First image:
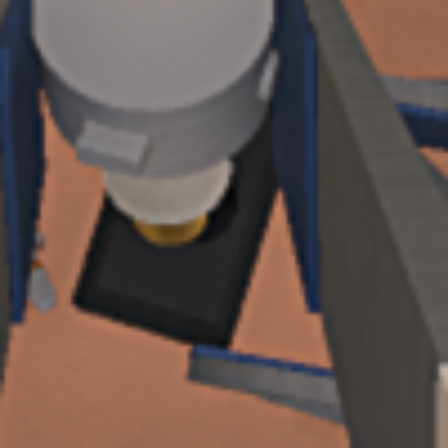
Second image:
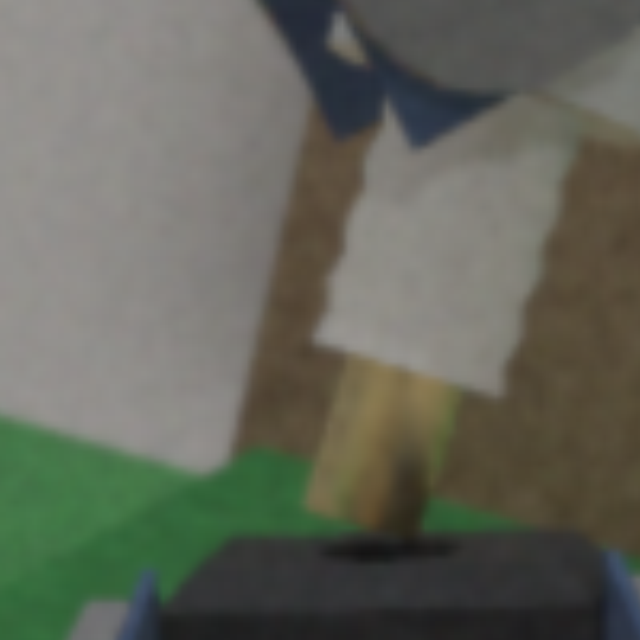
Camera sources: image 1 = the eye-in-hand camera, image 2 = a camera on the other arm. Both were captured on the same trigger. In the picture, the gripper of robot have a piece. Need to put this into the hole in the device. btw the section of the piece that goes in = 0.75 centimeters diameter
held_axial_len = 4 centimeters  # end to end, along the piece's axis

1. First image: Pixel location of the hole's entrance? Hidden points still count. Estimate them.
[194, 200]

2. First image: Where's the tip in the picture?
[170, 213]

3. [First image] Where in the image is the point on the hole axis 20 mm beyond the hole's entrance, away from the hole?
[195, 175]

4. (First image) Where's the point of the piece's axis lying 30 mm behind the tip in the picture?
[157, 64]

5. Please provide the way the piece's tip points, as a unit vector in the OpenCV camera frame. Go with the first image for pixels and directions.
[0.05, 0.48, 0.88]

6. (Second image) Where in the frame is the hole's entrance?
[391, 549]

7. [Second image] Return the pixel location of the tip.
[360, 523]

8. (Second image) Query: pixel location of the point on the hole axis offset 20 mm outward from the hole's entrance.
[378, 223]

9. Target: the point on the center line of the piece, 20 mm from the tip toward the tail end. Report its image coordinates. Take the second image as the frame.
[453, 213]

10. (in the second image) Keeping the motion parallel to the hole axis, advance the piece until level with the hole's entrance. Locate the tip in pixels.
[361, 545]

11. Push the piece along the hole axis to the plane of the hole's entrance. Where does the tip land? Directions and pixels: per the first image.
[170, 214]

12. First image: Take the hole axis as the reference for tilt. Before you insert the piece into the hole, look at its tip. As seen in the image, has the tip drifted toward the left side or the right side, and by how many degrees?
The right side, 1.8 degrees

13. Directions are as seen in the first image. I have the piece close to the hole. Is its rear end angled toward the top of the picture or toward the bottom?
Top

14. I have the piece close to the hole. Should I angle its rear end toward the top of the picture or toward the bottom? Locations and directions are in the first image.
Bottom

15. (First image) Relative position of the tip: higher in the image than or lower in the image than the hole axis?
Lower

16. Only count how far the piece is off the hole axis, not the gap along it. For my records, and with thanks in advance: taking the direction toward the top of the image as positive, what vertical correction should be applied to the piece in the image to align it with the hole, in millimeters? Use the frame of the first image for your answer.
+1.5 mm
